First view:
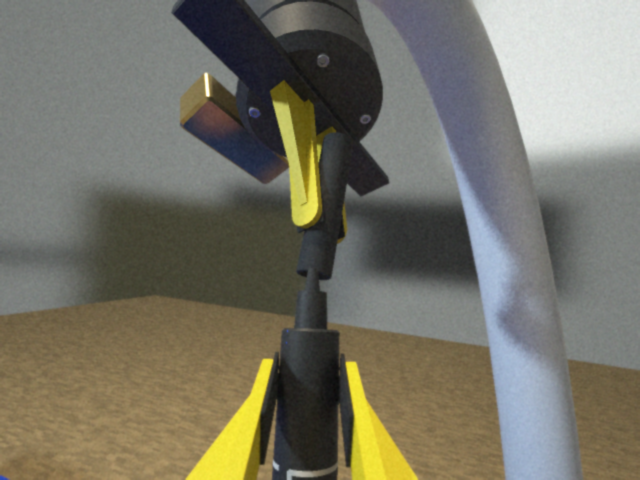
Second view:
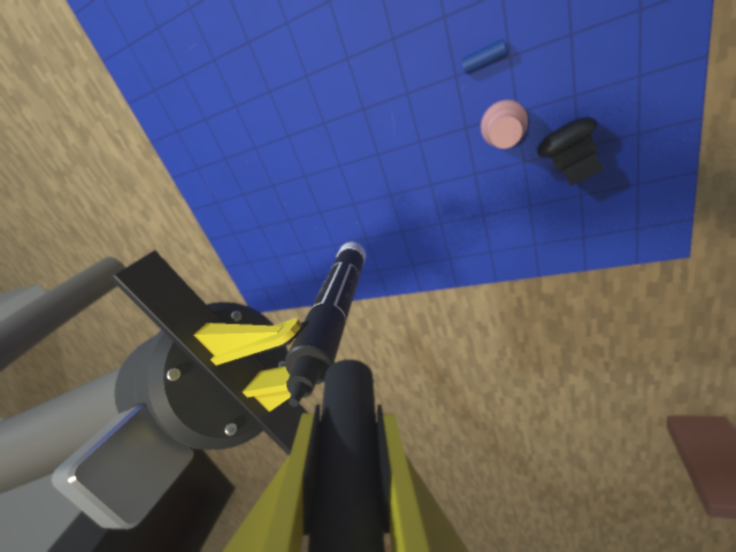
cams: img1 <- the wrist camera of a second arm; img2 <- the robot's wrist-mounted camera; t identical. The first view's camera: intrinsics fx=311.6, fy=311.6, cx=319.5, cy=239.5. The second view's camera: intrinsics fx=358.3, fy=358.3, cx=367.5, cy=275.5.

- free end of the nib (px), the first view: (313, 269)
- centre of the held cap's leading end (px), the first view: (313, 275)
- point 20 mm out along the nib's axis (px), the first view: (315, 201)
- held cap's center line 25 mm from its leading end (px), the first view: (326, 208)
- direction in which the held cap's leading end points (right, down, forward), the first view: [-0.17, 0.92, -0.34]
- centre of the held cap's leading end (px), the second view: (349, 377)
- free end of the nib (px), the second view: (293, 402)
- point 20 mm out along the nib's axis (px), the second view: (267, 467)
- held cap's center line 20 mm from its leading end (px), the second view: (348, 447)
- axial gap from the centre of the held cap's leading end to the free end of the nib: 1.7 mm
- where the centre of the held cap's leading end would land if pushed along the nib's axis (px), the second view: (350, 372)
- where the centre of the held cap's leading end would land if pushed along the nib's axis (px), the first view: (313, 280)

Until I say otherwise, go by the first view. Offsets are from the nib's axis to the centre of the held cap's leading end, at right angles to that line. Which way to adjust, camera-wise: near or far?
Near.

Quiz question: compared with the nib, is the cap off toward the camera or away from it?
Away from it

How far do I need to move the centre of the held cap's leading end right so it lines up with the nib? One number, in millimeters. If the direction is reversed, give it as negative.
-0.2

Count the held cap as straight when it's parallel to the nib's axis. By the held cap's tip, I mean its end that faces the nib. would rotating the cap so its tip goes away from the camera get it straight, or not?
yes

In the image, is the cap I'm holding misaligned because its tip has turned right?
No

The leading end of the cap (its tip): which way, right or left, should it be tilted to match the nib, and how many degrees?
Right, 8°

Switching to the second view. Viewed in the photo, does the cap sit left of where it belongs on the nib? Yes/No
No

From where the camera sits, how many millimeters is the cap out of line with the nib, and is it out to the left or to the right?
11.8 mm, to the right
